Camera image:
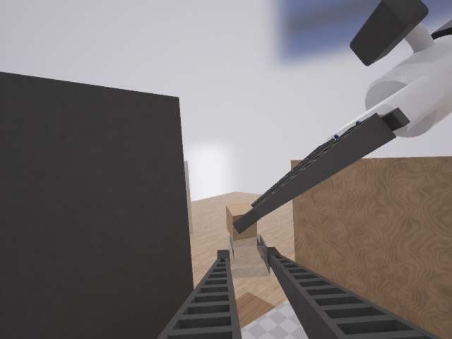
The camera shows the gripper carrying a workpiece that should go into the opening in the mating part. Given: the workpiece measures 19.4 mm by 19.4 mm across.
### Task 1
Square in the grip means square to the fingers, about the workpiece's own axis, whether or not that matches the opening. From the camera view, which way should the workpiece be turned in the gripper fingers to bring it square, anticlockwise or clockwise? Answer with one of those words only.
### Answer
clockwise
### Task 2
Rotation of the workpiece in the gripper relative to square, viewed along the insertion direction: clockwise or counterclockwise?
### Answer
Counterclockwise
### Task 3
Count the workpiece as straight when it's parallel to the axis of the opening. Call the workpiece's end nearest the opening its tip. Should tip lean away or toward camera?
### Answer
toward
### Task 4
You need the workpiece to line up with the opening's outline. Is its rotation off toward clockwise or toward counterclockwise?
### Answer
It's off toward counterclockwise.
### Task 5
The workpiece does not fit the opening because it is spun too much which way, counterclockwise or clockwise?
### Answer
counterclockwise
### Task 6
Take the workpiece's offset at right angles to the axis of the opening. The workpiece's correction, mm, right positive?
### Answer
3 mm
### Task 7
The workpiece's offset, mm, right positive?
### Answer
-3 mm
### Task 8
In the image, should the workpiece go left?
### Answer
No
